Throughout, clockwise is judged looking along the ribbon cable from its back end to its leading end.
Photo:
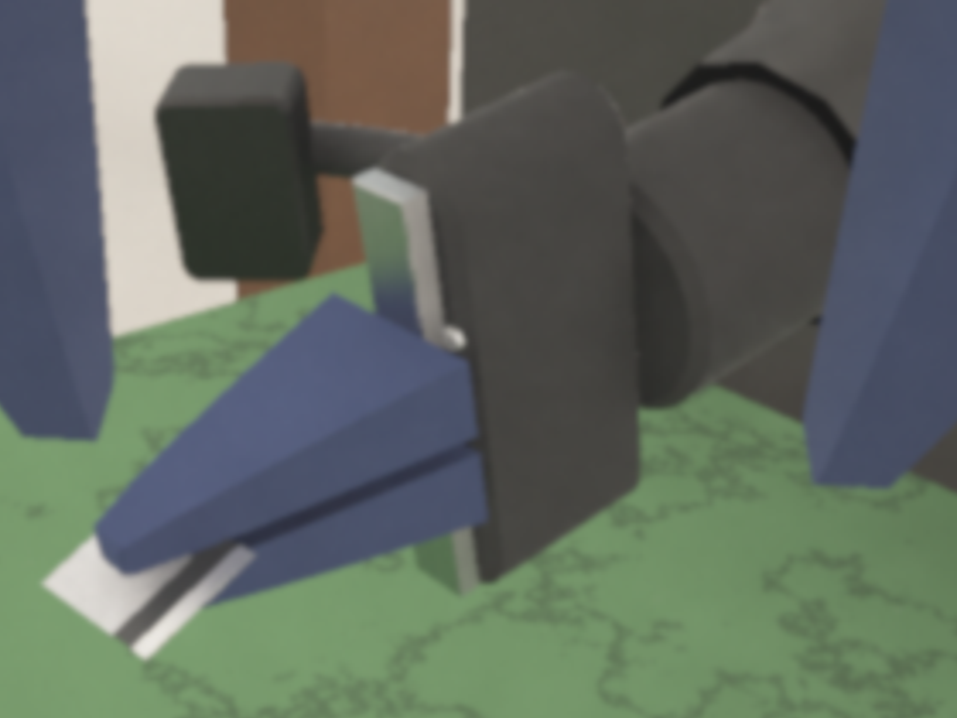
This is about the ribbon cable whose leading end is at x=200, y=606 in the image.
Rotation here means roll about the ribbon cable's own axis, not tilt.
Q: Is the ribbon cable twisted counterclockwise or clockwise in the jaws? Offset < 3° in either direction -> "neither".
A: Clockwise

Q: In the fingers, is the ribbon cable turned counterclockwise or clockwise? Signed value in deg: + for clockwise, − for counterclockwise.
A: 13
